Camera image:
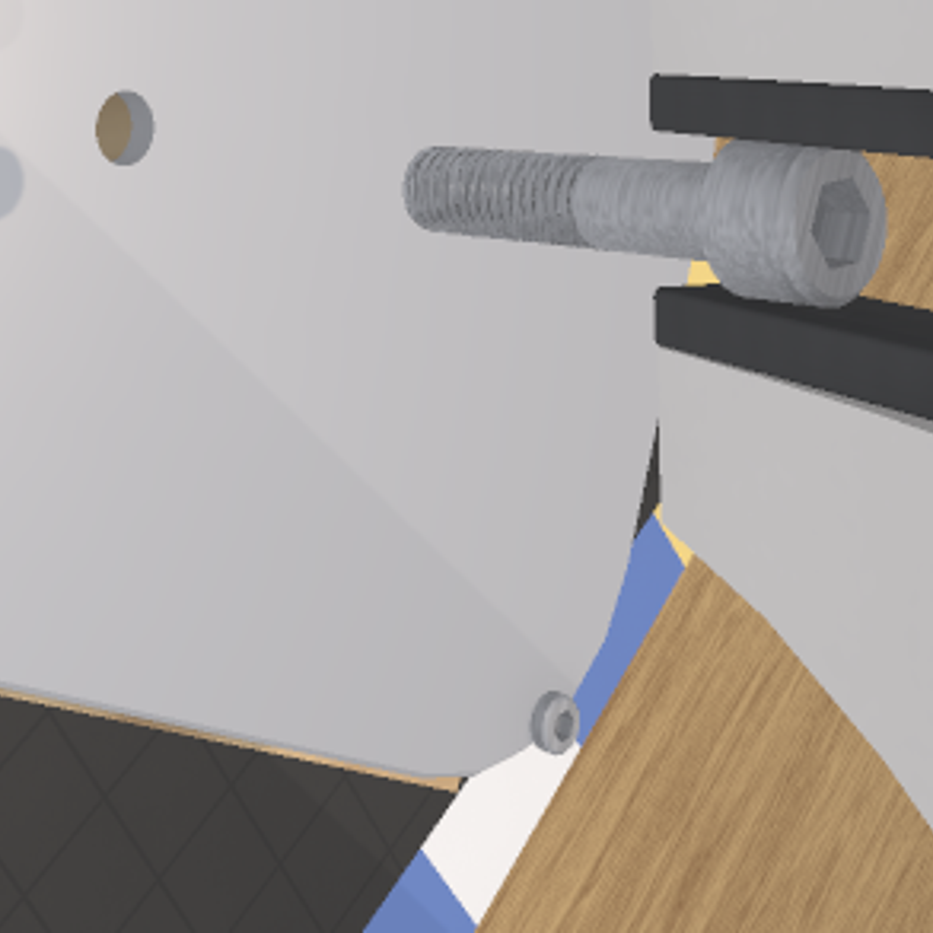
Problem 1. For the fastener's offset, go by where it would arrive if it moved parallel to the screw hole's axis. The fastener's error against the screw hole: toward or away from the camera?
Toward
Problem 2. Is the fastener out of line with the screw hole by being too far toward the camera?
Yes
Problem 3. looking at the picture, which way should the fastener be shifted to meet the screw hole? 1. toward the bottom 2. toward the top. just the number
2
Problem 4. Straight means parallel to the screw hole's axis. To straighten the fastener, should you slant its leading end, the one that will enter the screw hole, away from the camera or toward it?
toward
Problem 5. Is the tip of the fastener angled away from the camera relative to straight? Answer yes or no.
yes
